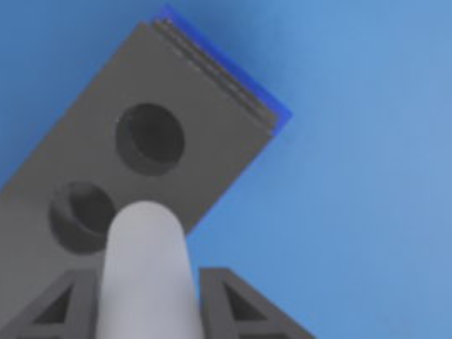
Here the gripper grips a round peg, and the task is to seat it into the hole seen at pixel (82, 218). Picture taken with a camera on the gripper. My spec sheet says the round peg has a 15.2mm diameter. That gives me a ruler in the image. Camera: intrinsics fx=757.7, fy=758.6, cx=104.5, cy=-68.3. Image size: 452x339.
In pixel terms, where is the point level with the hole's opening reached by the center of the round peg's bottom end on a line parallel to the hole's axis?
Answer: (149, 236)
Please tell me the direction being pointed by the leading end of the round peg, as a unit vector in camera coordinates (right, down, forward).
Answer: [0.04, 0.11, 0.99]
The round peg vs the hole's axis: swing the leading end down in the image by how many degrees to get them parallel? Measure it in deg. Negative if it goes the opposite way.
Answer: -1
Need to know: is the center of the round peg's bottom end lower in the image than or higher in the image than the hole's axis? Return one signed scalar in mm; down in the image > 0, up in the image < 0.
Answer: 2
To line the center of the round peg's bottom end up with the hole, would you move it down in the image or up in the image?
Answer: Up
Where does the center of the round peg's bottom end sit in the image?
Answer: (146, 240)
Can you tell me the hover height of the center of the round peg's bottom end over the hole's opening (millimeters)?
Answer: 3 mm
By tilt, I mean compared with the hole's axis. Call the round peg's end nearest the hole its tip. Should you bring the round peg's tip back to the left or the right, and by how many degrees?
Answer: The right, 13°
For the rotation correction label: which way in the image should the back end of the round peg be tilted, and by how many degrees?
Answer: Left, 13°
